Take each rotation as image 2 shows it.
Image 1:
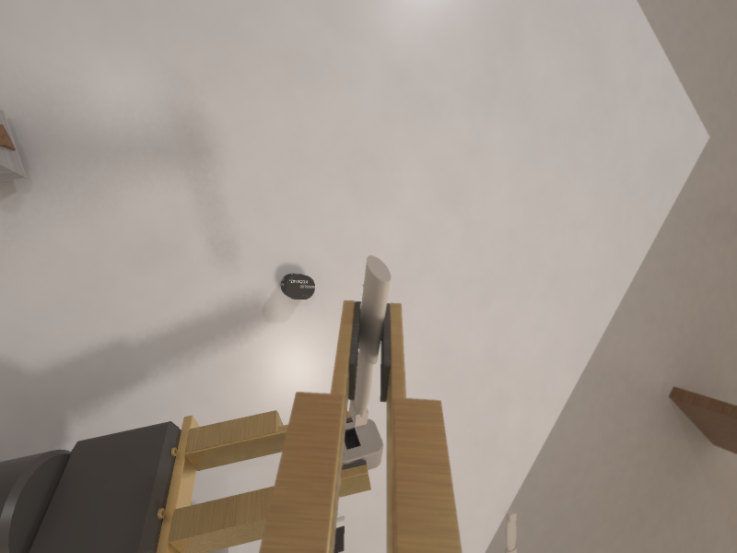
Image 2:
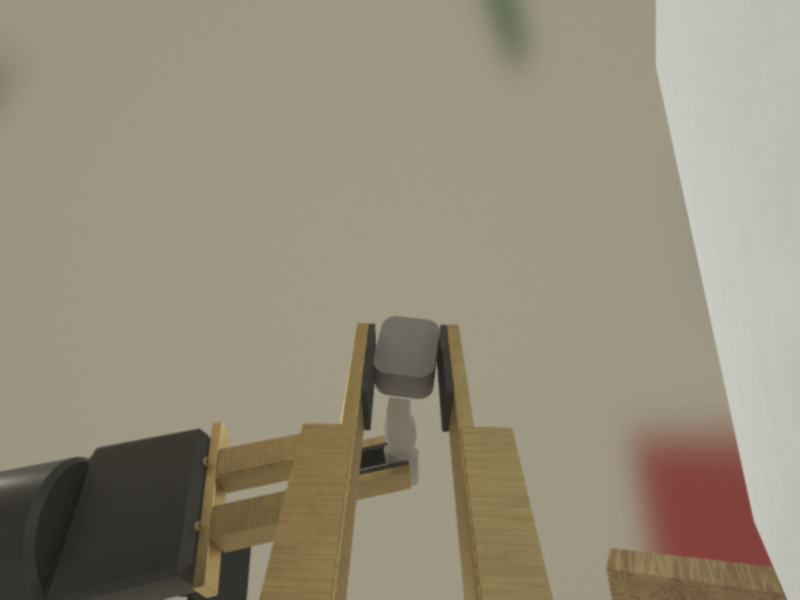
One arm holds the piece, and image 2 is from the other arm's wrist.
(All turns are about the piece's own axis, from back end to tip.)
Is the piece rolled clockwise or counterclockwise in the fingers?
clockwise
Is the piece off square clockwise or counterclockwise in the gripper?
clockwise
